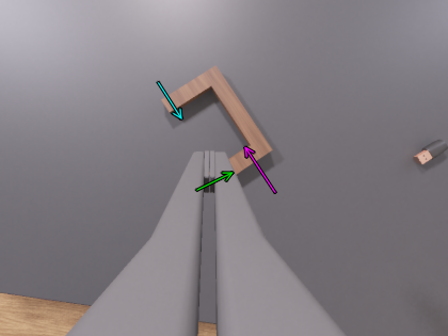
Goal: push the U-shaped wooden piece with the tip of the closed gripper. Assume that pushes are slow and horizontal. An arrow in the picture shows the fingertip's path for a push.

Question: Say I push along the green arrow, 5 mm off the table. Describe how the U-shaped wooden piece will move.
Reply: It slides, and turns counterclockwise by about 15° (seen from above).
